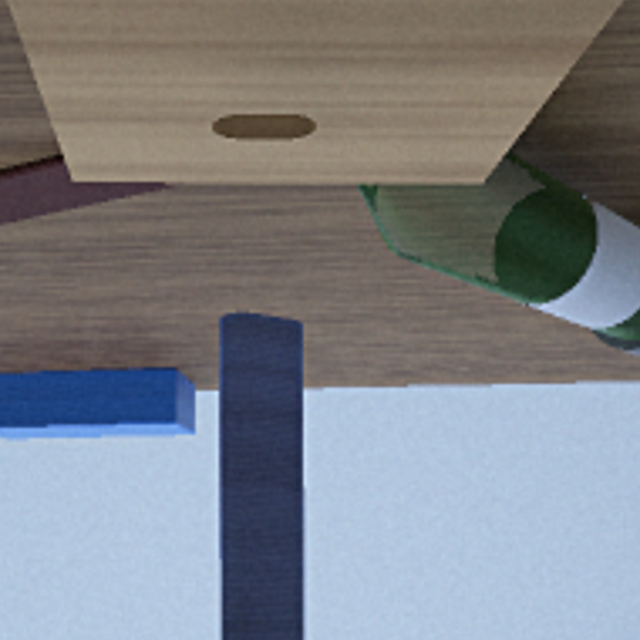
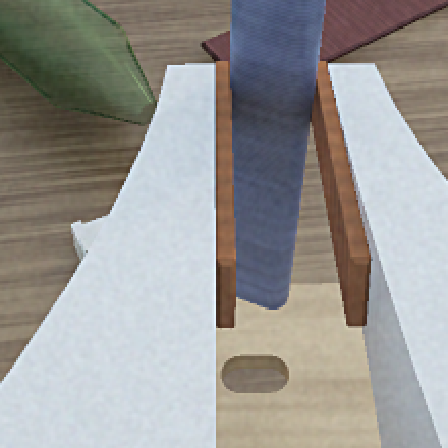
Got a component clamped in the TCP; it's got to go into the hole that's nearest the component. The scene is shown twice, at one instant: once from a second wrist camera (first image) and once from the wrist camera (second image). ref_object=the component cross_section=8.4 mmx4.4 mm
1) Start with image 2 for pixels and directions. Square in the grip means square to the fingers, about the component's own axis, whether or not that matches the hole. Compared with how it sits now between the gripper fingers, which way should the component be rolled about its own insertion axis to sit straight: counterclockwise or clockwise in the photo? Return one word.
counterclockwise
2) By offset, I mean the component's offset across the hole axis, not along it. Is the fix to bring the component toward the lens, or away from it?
Toward the lens, 3 mm.
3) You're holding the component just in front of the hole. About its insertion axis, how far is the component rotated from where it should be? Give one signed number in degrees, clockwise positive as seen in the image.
+22°
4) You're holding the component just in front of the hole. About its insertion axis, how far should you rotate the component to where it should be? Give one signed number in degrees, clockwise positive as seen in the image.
-22°
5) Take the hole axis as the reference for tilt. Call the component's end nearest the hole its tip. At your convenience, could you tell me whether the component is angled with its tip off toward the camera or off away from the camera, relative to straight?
Away
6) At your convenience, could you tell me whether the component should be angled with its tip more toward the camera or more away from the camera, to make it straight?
Toward
